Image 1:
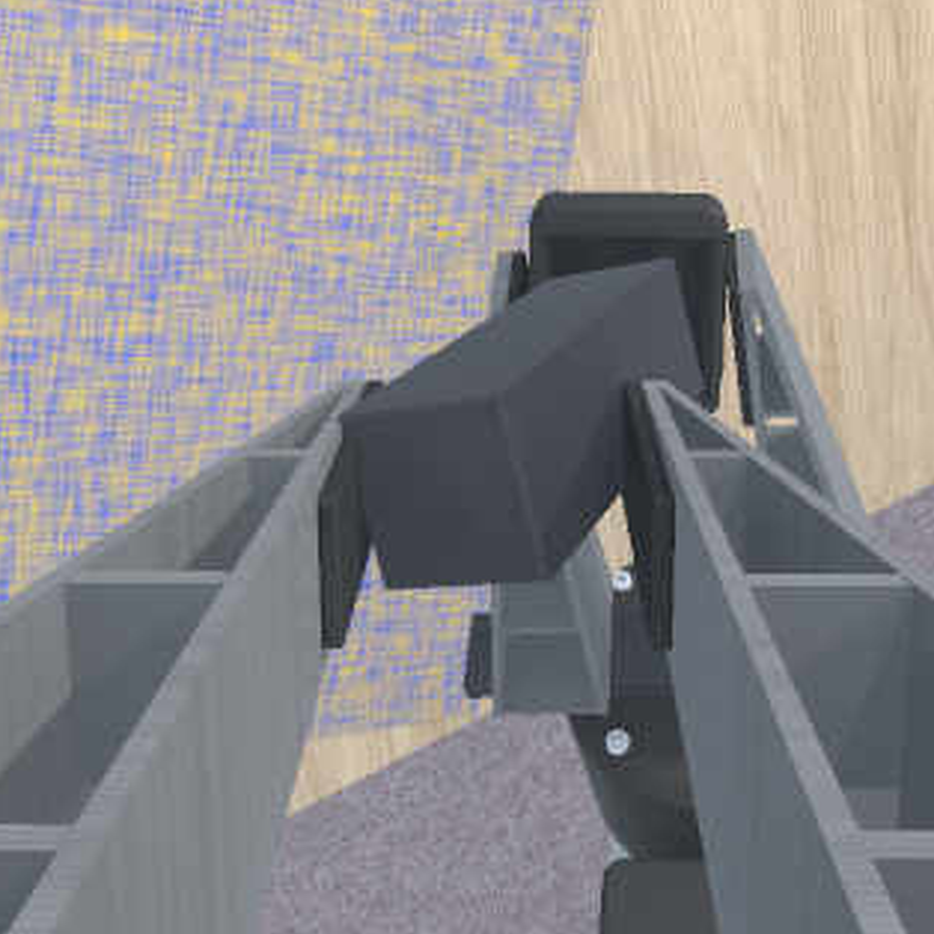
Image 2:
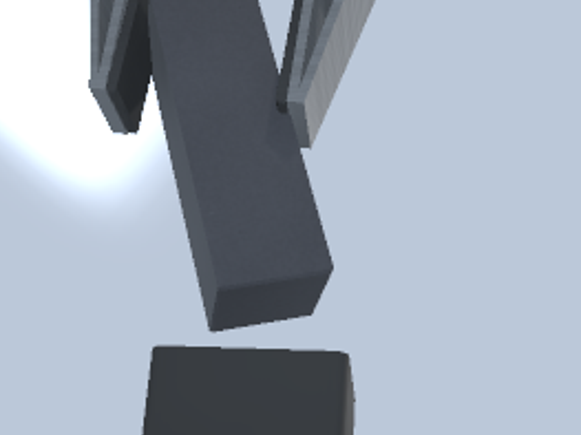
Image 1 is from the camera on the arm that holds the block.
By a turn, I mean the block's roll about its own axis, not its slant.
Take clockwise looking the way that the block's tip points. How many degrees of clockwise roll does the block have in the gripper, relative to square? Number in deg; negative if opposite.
-15
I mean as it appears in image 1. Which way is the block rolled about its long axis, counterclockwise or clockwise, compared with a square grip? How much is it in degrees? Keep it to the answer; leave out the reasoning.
15° counterclockwise
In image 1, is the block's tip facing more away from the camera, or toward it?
away
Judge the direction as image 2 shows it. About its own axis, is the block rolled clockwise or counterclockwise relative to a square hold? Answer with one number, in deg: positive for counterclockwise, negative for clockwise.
-15
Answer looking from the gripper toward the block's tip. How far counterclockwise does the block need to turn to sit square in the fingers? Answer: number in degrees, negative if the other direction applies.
-15
